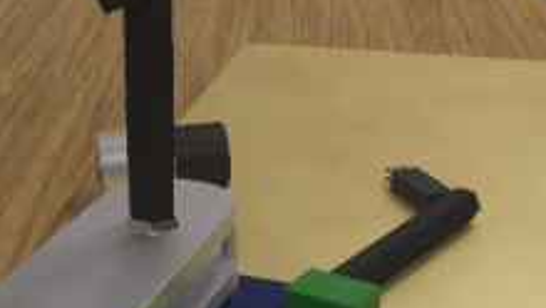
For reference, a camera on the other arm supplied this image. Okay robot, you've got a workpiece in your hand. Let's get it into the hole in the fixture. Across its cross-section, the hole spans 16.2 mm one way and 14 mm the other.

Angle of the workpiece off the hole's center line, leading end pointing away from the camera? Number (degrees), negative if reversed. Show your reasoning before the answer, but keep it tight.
If it were straight, the workpiece would be seen about 66° from end-on
It's seen about 69° from end-on
Its upper end leans 69 - 66 = 3° away from the camera, so its leading end points toward the camera
So: -3

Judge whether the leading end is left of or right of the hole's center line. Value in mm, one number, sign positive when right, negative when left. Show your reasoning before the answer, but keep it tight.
Leading end at [151, 214], hole at [152, 223]
Gap along the axis ≈ 2.1 mm
Pushed straight in, it lands at [151, 221]
Its miss has a component of 0.8 px left
Scale that way ≈ 3.6 px/mm
Offset = 0.8 / 3.6 = 0.2 mm
So: -0.2

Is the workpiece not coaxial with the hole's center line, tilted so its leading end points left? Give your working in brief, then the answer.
Leading end at [151, 214]
50 mm back along its center line: [147, 26]
If it were straight, that would be at [140, 29]
The difference has a component of 7.8 px right
At about 3.97 px/mm, that's 7.8 / 3.97 = 2.0 mm
Its upper end leans asin(2.0 / 50) = 2° that way, so its leading end points left
So: Yes

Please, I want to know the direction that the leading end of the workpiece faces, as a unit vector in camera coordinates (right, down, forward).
[-0.02, 0.86, 0.51]
